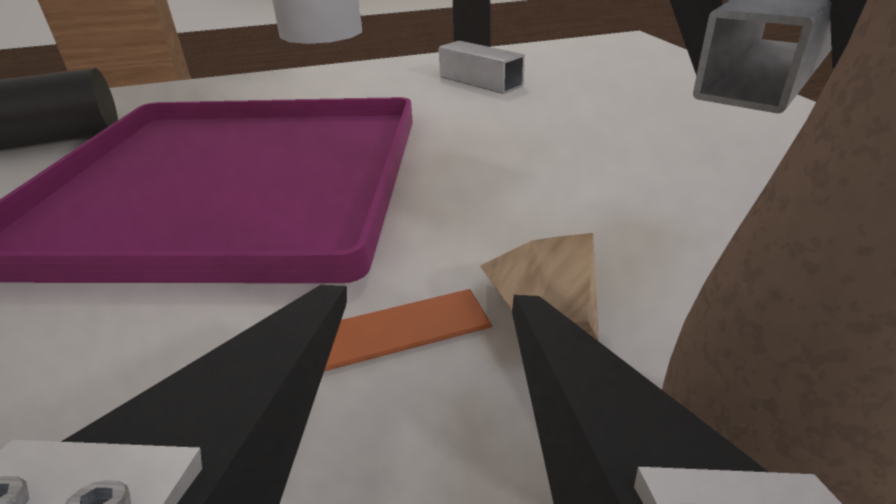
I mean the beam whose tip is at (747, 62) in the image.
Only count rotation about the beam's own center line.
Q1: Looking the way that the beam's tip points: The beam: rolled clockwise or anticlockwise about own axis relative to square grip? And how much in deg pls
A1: anticlockwise, 18.7°
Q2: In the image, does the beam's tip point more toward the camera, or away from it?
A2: toward
